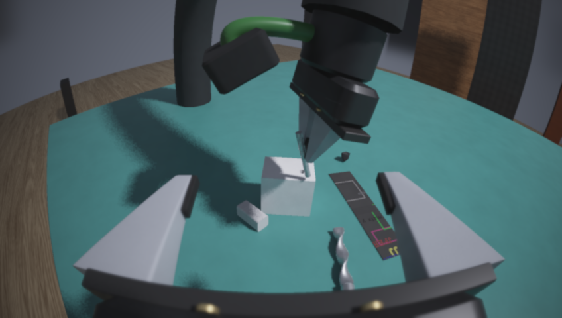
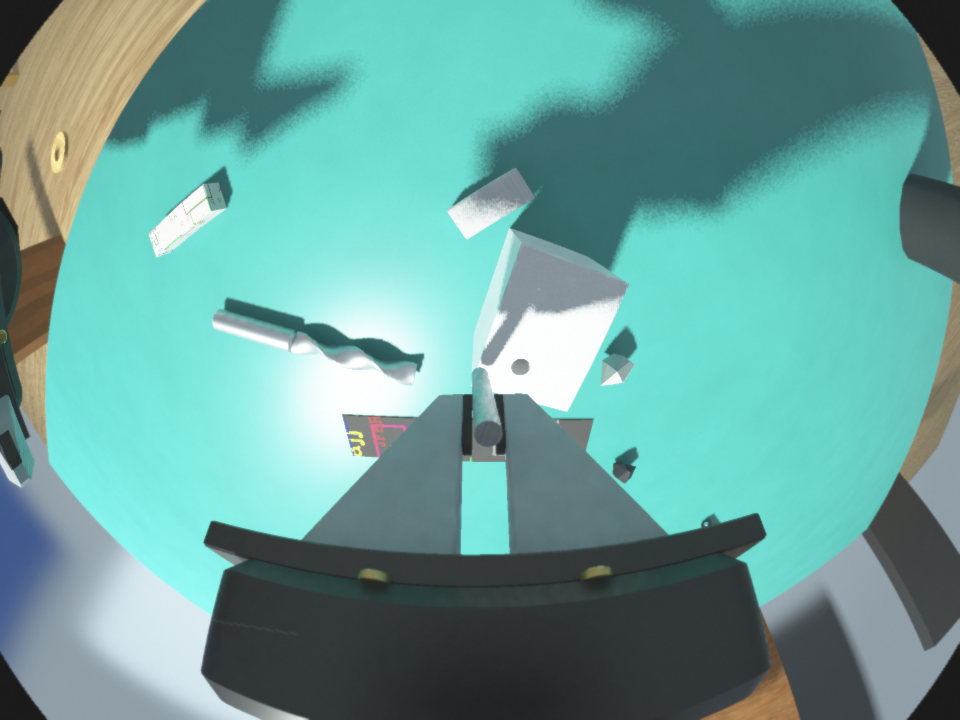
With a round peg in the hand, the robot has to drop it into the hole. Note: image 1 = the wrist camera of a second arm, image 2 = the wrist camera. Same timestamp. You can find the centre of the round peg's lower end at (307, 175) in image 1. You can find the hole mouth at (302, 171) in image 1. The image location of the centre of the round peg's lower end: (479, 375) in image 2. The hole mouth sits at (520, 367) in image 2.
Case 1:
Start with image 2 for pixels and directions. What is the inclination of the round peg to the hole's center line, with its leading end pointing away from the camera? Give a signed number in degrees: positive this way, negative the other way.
15.5
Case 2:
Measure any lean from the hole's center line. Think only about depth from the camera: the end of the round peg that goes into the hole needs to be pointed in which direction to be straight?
Toward the camera
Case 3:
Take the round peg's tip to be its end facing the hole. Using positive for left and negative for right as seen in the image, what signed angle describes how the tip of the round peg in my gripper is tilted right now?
4.1°
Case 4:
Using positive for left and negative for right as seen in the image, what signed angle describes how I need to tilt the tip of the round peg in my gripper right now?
-4.1°
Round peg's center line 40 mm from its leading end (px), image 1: (299, 138)
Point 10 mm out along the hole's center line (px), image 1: (303, 162)
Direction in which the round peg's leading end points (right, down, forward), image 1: [0.22, 0.80, 0.55]
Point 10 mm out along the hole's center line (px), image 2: (523, 382)
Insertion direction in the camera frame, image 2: [0.01, -0.48, 0.88]
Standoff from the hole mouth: 4.7 mm
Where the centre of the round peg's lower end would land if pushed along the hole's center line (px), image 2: (480, 368)
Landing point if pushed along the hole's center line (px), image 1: (307, 179)
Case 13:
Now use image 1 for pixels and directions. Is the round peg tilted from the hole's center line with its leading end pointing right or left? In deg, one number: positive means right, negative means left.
15.4
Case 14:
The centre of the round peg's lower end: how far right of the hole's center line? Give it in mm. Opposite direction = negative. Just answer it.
5.8
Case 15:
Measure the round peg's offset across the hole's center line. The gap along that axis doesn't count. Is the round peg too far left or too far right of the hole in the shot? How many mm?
Right, 5.8 mm
